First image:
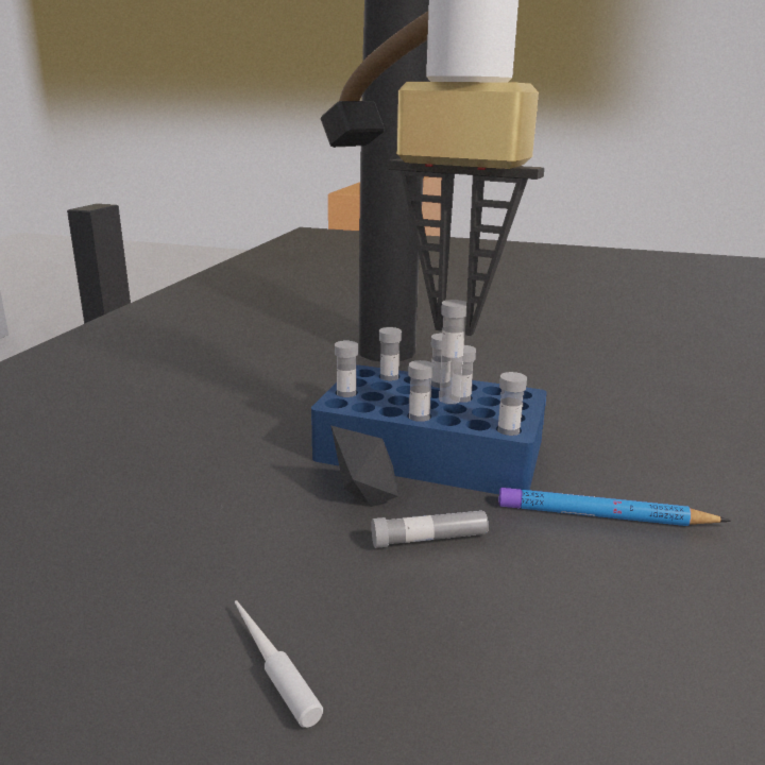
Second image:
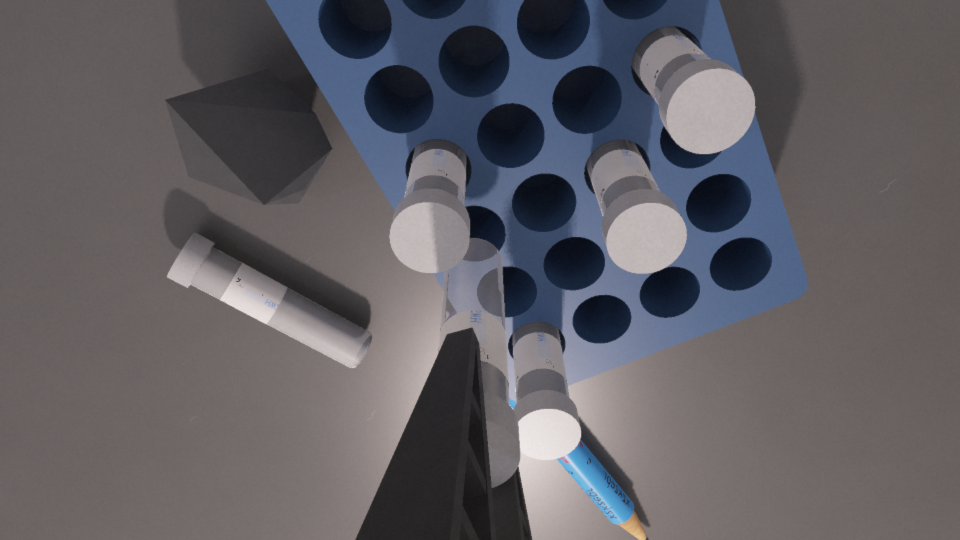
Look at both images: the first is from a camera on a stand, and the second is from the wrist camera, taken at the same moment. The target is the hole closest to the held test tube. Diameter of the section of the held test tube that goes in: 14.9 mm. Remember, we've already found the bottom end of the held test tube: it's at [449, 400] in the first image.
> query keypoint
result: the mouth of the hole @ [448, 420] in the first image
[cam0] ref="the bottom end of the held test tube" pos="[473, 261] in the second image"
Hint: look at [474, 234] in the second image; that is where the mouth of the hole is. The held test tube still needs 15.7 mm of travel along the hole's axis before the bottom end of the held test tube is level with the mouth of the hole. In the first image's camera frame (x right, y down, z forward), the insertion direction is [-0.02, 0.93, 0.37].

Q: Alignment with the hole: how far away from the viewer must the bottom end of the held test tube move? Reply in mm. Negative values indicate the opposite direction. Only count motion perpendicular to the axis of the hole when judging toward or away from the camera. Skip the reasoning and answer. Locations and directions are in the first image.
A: 0.0

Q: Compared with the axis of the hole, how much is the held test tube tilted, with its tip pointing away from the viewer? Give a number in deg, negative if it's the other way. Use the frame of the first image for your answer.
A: 0
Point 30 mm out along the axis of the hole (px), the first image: [450, 382]
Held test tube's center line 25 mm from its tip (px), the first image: [451, 367]
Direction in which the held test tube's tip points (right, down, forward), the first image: [-0.02, 0.93, 0.37]
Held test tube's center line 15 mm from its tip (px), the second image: [473, 290]
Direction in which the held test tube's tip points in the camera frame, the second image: [0.00, -0.50, 0.87]
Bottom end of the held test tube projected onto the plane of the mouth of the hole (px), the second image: [474, 234]
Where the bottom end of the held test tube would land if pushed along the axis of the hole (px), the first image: [448, 420]
